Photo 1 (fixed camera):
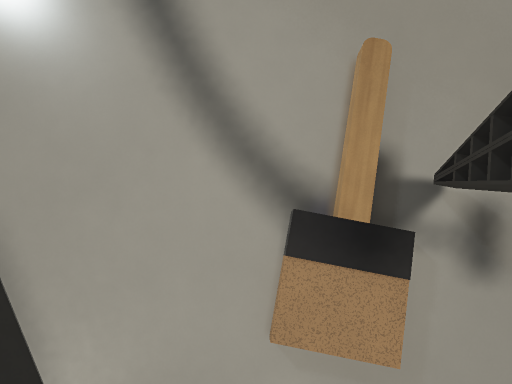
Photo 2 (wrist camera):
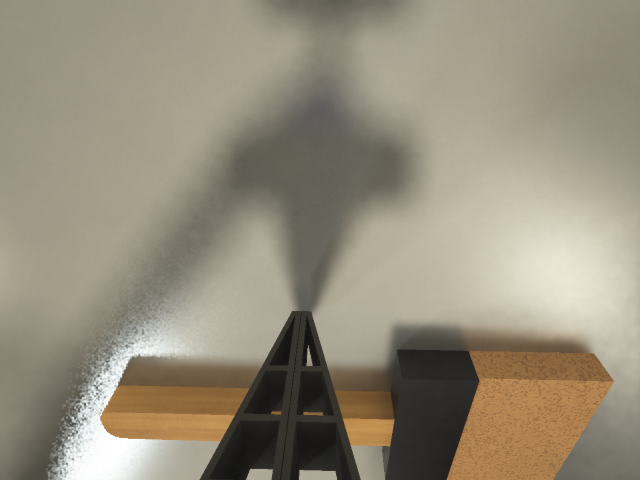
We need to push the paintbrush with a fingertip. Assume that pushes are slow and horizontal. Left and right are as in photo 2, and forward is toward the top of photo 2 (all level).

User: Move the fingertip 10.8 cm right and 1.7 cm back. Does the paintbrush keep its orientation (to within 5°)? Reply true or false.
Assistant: true
